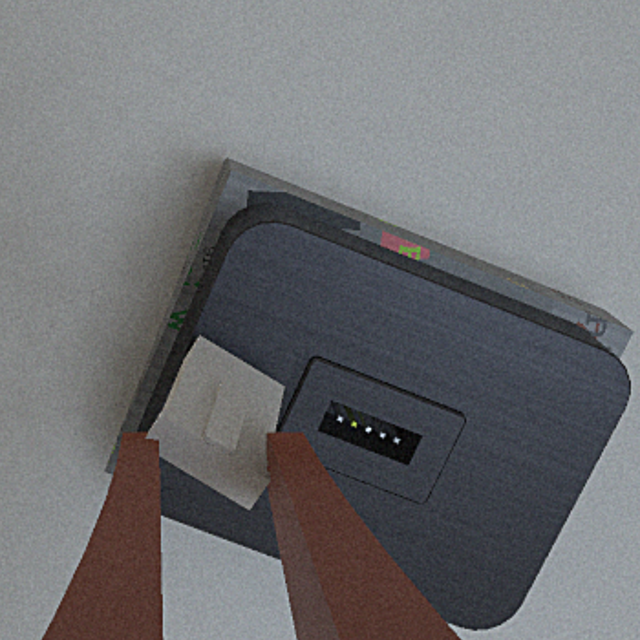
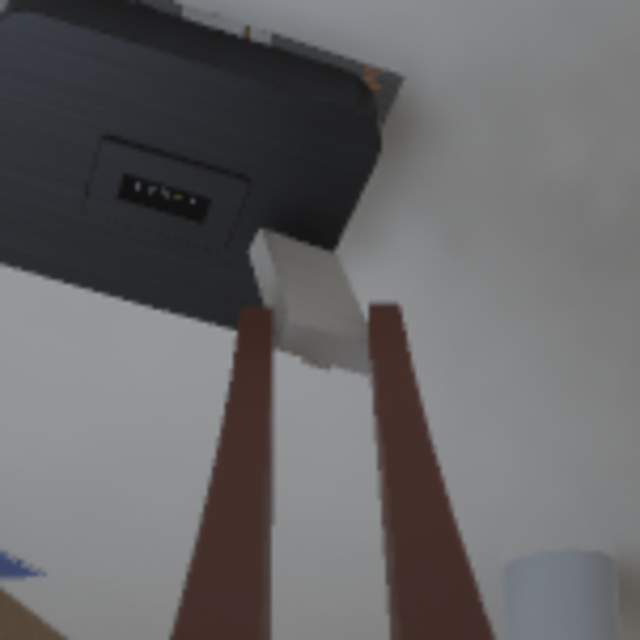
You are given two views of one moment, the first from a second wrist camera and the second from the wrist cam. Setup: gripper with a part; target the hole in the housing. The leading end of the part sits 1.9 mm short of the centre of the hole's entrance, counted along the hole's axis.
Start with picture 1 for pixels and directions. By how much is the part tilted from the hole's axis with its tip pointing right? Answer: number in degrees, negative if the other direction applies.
11.9
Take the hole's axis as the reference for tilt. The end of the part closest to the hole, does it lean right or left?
It leans right.
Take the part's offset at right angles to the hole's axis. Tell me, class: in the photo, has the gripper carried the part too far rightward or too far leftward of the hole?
It has carried it too far leftward.
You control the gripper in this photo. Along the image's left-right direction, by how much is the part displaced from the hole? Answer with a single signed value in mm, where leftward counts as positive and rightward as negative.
+17.4 mm
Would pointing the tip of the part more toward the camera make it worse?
Yes
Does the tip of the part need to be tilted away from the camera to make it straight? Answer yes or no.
yes
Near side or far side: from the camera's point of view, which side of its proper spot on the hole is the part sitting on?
Near side
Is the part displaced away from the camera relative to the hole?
No
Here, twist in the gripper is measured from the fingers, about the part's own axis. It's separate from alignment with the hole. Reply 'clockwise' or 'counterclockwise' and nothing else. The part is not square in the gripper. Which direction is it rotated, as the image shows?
clockwise
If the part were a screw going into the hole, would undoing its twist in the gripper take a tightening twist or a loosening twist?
It would take a loosening twist of 29.1 degrees.
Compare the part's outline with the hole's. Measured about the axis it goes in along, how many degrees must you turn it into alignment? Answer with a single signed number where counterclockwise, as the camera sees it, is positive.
+7.8 degrees
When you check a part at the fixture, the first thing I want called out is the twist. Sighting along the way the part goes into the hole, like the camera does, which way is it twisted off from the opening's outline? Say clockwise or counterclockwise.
clockwise
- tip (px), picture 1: (234, 372)
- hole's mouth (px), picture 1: (370, 433)
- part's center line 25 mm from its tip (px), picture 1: (210, 446)
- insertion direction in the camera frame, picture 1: [0.01, -0.24, 0.97]
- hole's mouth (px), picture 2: (164, 199)
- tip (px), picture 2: (292, 251)
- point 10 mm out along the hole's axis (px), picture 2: (158, 232)
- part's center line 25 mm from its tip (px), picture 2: (322, 331)
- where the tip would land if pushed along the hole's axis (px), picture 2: (292, 245)
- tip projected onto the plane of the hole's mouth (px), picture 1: (233, 368)
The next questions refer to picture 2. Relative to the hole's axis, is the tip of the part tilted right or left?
left
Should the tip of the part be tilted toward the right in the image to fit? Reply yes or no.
yes
